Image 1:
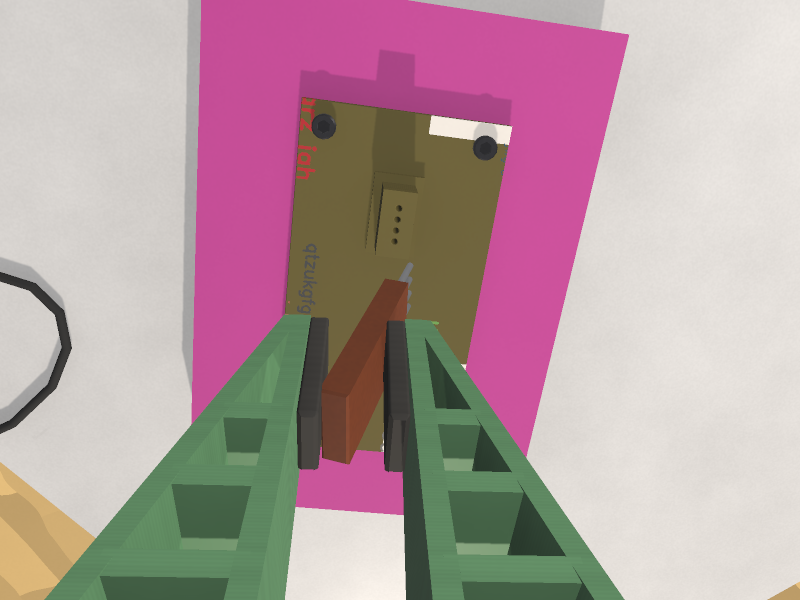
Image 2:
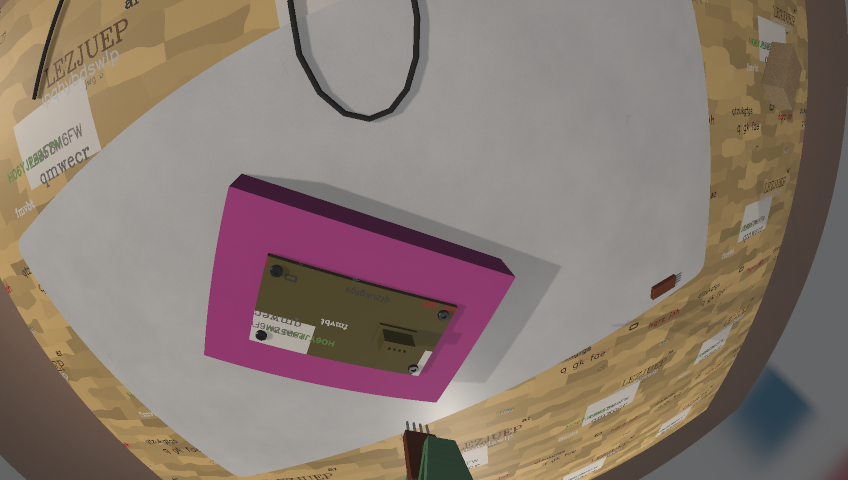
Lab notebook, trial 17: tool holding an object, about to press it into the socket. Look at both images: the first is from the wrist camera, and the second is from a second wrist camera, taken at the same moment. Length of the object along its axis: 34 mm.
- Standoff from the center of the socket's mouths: 42 mm
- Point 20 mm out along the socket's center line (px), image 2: x=404, y=381
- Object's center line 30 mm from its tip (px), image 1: x=346, y=406
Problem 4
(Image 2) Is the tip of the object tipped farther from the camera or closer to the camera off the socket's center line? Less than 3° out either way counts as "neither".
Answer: Farther
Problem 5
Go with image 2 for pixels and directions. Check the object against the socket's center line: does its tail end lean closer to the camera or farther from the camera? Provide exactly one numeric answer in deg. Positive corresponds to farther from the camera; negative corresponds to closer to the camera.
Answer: -21
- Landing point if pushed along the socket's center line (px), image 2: x=399, y=350
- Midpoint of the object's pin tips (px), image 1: x=409, y=285
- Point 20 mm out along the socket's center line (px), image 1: x=401, y=250
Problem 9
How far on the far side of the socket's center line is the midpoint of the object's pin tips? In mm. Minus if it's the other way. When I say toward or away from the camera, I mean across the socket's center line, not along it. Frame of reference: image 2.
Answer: 0
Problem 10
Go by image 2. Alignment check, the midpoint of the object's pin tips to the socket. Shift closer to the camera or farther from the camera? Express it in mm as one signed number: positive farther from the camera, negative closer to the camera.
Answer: 0
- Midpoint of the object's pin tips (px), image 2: x=416, y=423
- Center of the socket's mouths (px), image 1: x=396, y=225
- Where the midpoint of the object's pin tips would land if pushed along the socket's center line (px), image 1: x=396, y=221
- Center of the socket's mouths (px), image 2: x=397, y=350
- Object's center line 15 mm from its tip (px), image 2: x=421, y=447
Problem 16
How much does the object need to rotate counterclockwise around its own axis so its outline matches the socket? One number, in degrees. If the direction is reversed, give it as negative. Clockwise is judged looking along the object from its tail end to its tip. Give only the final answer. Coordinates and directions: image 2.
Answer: -4
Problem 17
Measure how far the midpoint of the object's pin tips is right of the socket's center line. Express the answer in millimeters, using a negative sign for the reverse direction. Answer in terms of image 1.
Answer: 0
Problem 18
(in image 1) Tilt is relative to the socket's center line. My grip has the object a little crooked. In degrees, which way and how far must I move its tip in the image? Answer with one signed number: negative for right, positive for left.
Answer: 18°
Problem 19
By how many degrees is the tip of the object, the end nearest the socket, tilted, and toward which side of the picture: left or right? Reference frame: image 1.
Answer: 18° to the right
